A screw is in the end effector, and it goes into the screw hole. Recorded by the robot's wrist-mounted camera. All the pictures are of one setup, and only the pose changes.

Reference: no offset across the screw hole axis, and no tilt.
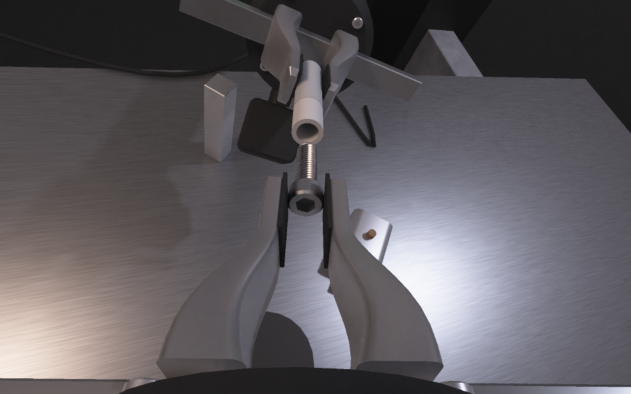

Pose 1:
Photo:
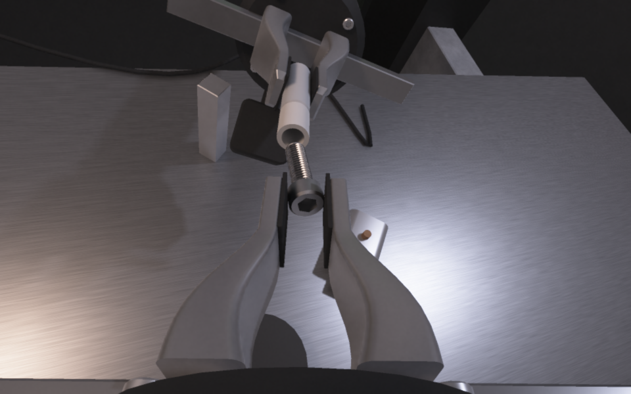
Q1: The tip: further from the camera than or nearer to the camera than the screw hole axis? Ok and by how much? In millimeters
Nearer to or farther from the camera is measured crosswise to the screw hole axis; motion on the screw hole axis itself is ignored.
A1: nearer, 0.9 mm

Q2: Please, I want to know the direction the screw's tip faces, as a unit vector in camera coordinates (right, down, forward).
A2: [-0.18, -0.69, 0.70]

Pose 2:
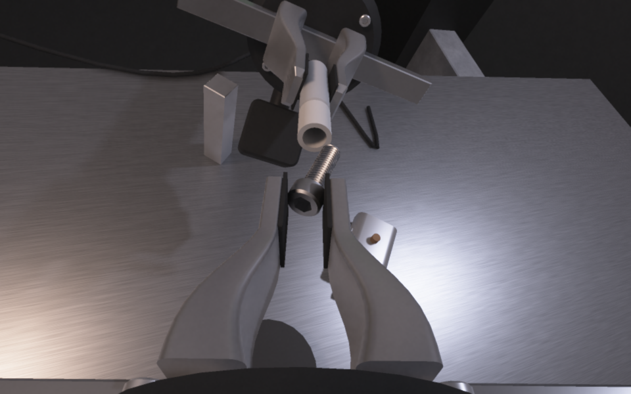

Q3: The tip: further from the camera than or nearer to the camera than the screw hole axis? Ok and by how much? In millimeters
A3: further, 3.2 mm

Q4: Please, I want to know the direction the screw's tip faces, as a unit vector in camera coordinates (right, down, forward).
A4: [0.34, -0.65, 0.68]

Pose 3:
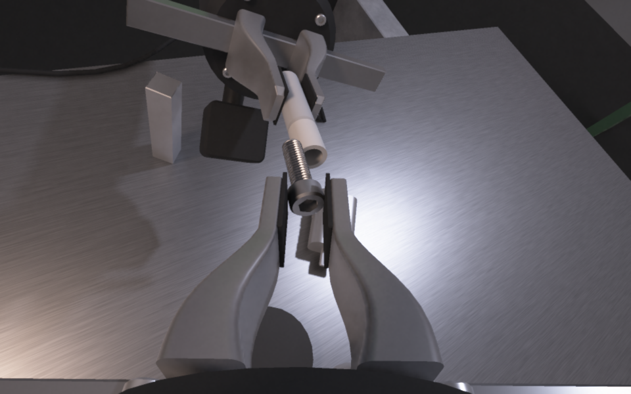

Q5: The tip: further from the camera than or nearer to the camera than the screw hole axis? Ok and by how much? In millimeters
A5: nearer, 9.6 mm

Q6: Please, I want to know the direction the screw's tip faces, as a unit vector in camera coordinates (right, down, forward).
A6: [-0.23, -0.74, 0.64]

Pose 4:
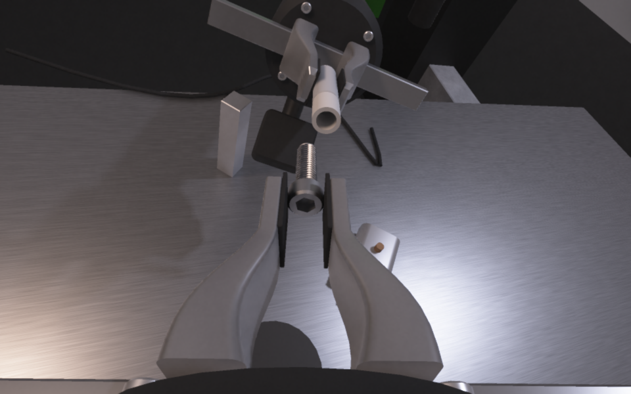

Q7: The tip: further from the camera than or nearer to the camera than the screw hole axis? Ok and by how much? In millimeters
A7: nearer, 0.6 mm

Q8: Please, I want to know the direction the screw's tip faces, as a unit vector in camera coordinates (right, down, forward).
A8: [0.00, -0.68, 0.73]
